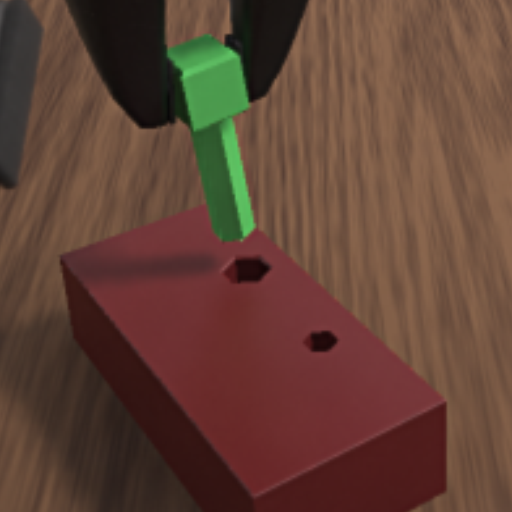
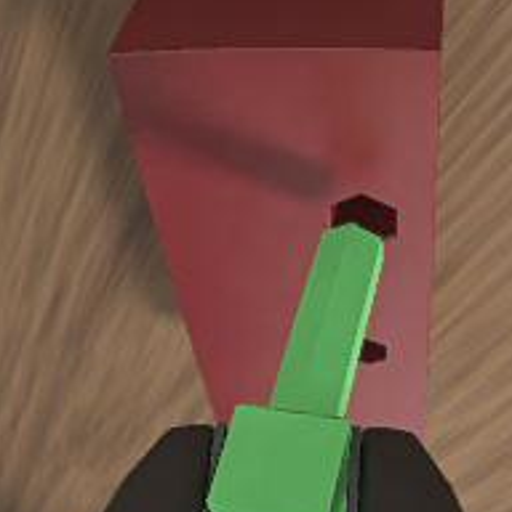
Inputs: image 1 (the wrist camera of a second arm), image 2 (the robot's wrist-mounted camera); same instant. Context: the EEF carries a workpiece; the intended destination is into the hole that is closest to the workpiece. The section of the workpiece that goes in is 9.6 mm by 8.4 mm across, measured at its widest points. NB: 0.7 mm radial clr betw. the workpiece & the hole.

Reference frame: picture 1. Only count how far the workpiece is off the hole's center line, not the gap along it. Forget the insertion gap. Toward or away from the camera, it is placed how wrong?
Too far away from the camera
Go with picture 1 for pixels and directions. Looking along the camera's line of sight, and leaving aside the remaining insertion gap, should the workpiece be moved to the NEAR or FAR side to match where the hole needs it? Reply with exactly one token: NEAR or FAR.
NEAR
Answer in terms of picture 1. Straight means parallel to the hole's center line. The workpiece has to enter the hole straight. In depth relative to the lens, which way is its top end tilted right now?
Toward the lens
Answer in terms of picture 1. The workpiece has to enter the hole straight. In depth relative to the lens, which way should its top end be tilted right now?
Away from the lens
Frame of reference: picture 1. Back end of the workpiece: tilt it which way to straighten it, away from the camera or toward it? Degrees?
Away from the camera, 3°
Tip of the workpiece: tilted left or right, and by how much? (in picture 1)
Right by 6°
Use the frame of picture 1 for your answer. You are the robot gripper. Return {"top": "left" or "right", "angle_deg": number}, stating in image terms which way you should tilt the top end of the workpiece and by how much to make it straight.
{"top": "right", "angle_deg": 6}
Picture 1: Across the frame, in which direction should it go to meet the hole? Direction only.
right
